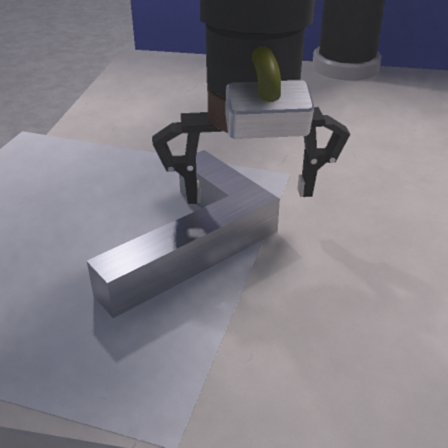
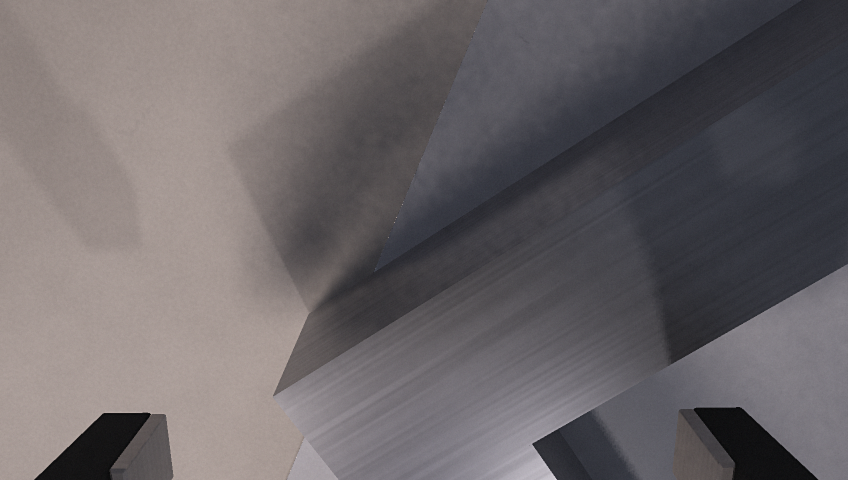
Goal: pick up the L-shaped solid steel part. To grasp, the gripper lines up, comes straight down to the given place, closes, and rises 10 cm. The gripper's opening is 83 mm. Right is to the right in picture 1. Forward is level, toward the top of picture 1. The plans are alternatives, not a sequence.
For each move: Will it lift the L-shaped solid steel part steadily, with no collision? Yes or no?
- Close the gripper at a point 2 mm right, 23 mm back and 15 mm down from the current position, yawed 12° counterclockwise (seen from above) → No
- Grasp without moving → No
